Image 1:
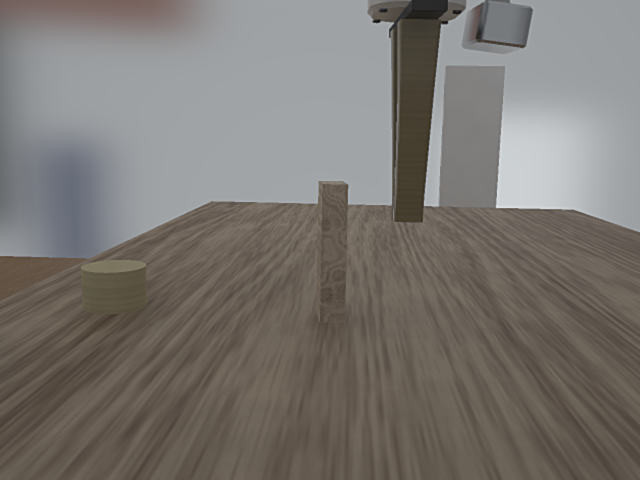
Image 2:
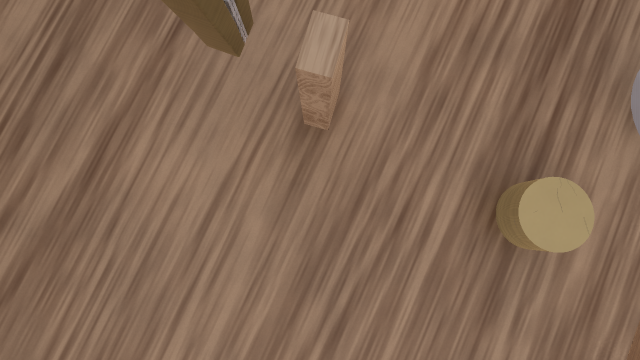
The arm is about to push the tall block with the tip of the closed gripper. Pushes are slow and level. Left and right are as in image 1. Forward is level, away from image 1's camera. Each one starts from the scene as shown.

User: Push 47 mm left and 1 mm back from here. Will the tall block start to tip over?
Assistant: Yes

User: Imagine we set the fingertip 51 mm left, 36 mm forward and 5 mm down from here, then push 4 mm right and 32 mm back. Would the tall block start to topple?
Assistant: Yes.

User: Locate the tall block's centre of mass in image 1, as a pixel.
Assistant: (331, 250)

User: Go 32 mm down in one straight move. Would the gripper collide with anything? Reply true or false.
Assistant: false

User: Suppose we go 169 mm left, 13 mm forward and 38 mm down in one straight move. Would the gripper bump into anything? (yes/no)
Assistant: yes
